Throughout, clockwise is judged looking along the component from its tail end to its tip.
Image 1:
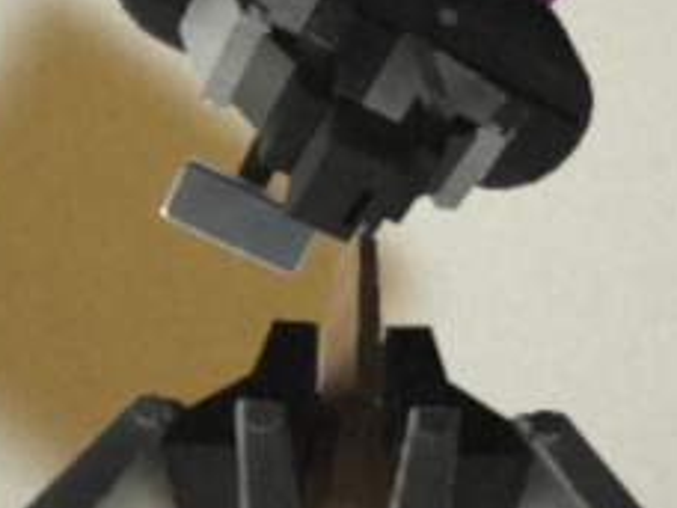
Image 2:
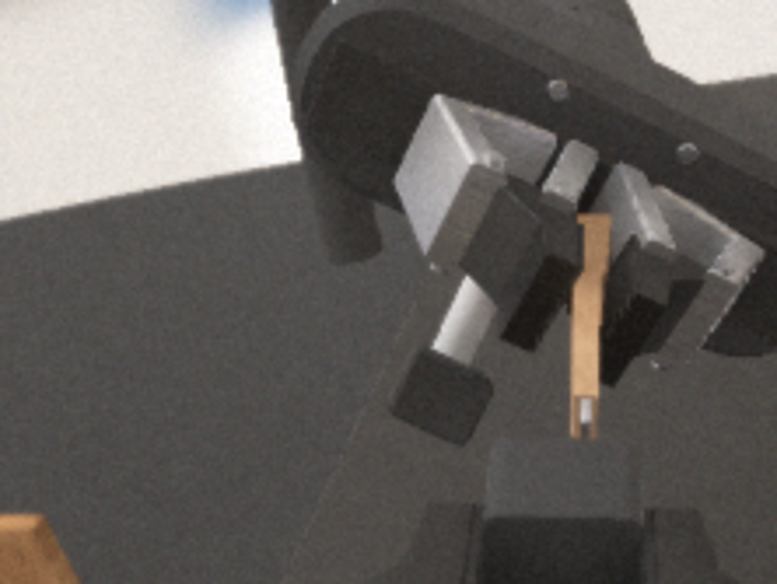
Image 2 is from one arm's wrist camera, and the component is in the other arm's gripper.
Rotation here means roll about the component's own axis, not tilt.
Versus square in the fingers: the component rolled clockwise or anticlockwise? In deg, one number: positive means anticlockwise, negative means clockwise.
-26.0
